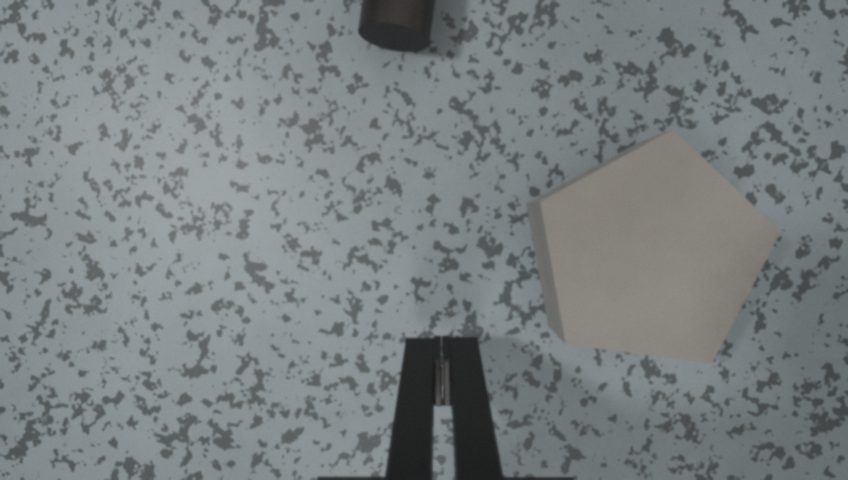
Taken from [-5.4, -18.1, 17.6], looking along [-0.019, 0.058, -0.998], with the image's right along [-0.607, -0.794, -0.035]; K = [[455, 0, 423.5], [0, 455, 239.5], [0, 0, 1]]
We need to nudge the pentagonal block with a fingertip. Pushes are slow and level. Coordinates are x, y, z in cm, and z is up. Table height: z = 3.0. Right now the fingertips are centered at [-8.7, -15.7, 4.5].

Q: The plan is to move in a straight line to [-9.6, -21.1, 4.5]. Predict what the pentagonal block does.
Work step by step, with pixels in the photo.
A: The push goes from [441, 356] to [613, 267].
In the photo, it goes mostly right.
The center of mass is at [637, 252]. Projected to the push's height, it's at [644, 253].
The push's line passes through the center of mass.
Pushing right, through the center of mass, slides it with almost no turn.
Answer: It slides along with almost no turn.
